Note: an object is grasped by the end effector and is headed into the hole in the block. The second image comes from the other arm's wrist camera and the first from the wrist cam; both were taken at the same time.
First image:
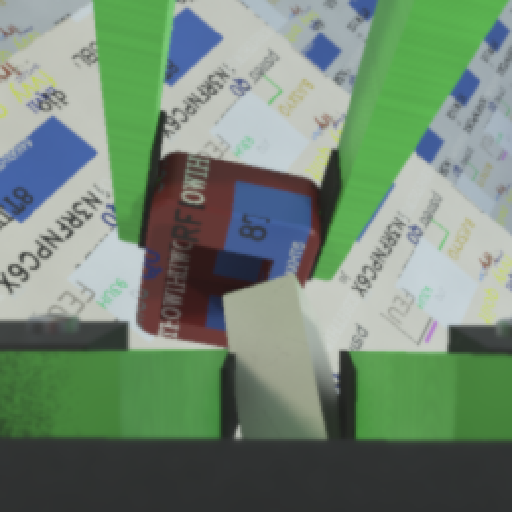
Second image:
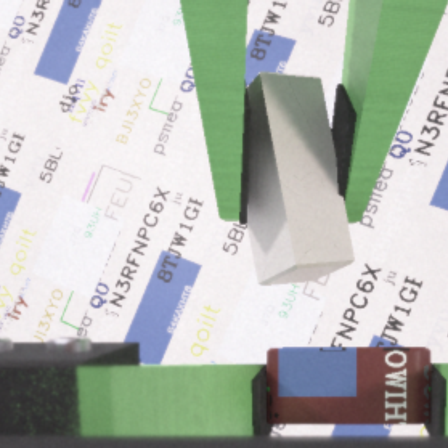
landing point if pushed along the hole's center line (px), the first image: (276, 253)
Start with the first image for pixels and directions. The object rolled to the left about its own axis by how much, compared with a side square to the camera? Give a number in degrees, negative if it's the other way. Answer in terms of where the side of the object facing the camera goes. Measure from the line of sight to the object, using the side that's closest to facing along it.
+14
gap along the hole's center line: 17.1 mm
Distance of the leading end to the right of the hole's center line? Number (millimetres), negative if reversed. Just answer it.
+13.8
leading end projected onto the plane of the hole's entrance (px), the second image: (306, 347)
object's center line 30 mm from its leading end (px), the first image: (294, 427)
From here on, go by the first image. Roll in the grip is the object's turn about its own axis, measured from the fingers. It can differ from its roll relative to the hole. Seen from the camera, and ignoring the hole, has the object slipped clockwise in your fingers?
No
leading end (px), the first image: (273, 308)
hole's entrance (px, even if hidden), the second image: (355, 349)
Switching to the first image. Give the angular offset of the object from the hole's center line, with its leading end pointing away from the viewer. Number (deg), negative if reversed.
-2
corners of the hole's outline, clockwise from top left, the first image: (172, 240), (274, 259), (250, 335), (158, 319)
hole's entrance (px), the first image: (214, 290)
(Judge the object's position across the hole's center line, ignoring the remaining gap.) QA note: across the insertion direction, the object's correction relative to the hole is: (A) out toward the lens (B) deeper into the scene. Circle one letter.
B
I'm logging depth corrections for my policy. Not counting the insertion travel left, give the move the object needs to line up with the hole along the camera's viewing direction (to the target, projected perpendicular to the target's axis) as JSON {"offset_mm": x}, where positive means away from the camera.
{"offset_mm": 14.3}
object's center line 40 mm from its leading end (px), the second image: (274, 108)
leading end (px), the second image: (305, 275)
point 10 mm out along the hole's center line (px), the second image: (355, 310)
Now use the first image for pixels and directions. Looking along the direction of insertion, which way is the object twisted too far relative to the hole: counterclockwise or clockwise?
counterclockwise
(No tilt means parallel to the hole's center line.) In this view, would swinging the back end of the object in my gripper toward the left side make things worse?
No
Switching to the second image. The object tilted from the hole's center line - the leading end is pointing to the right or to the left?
right
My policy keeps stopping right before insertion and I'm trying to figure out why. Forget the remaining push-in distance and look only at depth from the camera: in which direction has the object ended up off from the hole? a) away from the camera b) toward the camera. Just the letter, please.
b
